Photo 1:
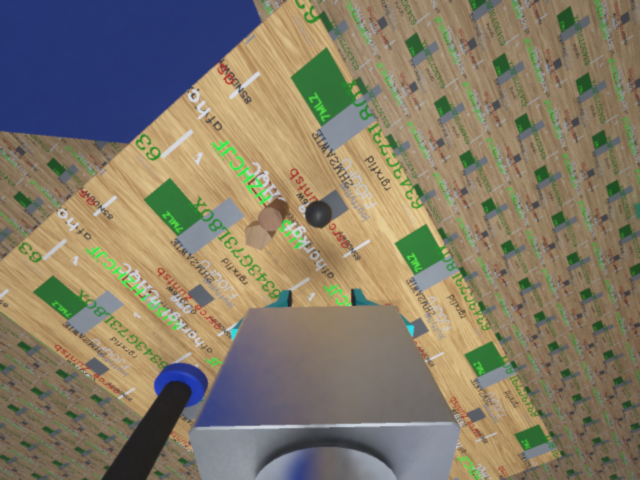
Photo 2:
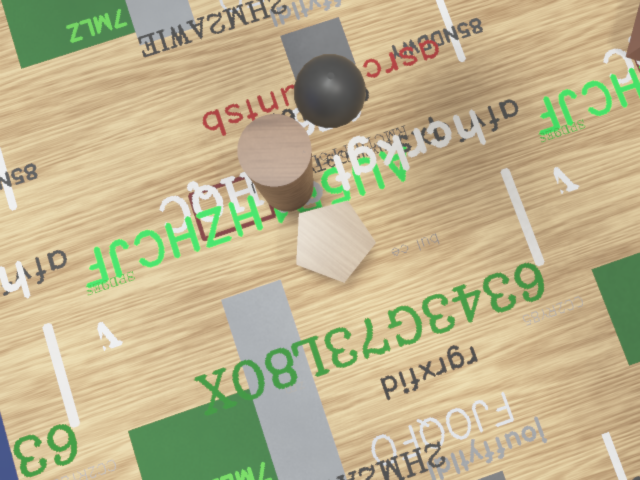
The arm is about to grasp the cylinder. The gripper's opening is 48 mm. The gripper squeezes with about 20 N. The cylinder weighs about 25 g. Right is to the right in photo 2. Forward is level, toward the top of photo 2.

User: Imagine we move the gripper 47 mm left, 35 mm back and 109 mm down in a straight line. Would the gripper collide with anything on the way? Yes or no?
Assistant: Yes
